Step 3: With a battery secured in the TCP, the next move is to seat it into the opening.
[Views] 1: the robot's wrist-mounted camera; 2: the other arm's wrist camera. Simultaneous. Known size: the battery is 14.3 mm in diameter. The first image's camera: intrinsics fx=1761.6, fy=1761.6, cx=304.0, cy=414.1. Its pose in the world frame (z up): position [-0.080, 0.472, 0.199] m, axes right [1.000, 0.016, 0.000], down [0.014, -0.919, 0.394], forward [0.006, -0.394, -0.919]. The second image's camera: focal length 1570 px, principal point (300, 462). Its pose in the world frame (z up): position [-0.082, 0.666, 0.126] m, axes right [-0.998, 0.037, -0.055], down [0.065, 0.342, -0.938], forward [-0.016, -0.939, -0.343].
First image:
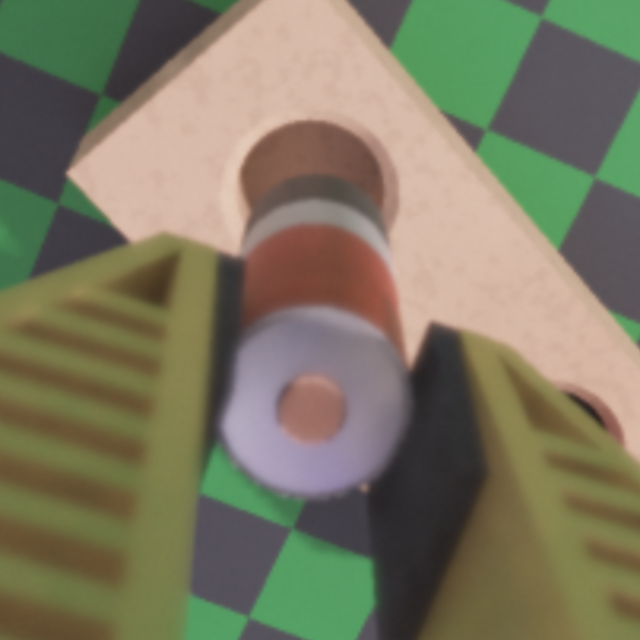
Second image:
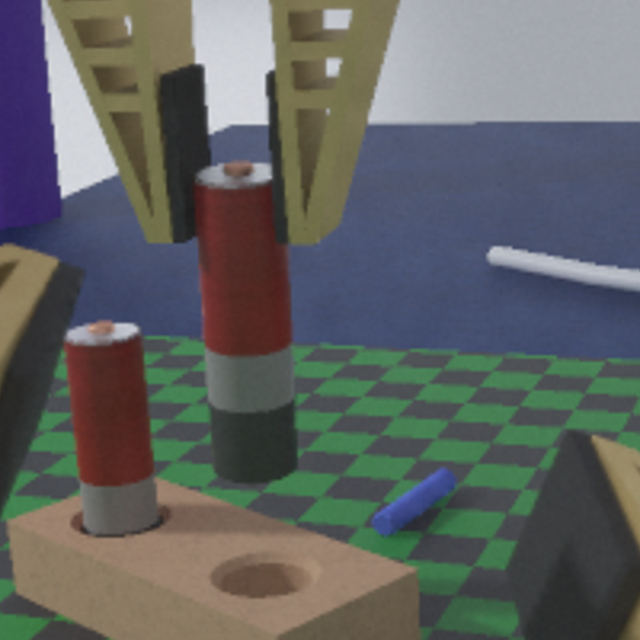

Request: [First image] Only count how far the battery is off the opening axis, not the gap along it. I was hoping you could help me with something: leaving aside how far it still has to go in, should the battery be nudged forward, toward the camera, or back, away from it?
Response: back
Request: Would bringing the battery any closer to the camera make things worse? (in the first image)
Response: Yes
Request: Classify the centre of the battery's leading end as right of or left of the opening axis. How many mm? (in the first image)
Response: 0 mm
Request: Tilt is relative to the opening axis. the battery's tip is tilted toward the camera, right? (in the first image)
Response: no
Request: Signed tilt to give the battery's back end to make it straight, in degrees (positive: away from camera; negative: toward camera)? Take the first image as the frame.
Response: +5°
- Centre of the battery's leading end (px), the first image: (315, 245)
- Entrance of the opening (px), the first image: (310, 196)
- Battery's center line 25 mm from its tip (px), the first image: (313, 313)
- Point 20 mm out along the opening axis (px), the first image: (310, 254)
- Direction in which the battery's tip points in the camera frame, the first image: [0.01, -0.32, 0.95]
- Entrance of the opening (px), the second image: (265, 573)
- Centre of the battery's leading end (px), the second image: (255, 467)
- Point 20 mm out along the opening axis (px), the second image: (258, 465)
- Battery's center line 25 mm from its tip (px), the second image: (247, 326)
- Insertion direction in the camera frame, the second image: [0.06, 0.94, 0.34]
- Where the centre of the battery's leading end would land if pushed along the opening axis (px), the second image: (263, 576)
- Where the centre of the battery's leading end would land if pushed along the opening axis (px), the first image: (314, 188)
